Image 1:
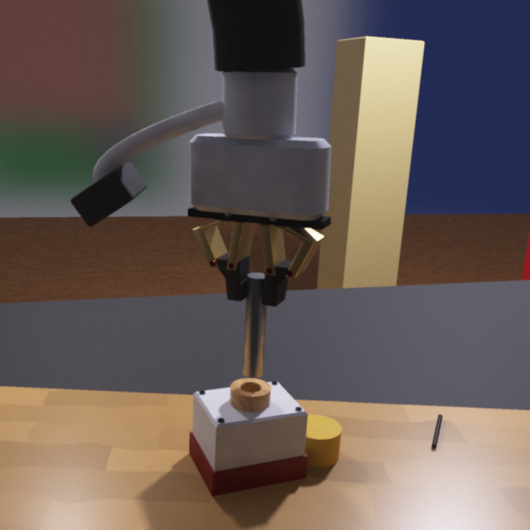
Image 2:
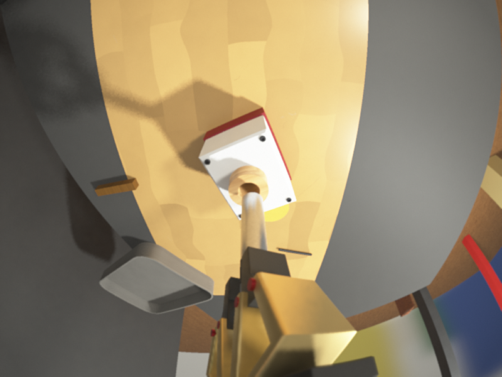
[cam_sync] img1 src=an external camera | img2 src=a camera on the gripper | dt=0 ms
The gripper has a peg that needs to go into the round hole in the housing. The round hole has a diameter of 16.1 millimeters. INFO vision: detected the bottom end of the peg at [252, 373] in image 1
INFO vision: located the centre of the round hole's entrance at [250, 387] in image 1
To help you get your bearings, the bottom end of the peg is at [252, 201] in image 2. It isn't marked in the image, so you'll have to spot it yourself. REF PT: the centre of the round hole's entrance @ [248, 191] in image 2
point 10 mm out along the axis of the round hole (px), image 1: [251, 375]
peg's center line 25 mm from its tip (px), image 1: [254, 343]
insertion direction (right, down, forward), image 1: [-0.05, 0.96, 0.28]
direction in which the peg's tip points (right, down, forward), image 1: [-0.05, 0.96, 0.28]
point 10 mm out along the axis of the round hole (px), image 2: [248, 199]
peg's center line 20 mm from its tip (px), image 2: [252, 220]
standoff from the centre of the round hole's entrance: 10 mm
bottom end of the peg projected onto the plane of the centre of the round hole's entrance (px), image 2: [251, 192]
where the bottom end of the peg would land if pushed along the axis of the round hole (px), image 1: [252, 385]

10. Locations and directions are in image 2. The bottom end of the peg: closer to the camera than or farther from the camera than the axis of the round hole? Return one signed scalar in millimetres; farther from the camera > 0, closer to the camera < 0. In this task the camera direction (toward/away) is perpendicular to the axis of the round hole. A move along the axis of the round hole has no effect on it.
1

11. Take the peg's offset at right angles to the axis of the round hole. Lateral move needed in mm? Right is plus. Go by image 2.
-2 mm

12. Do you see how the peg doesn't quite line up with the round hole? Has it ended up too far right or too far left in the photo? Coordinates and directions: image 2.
It's ended up too far right.
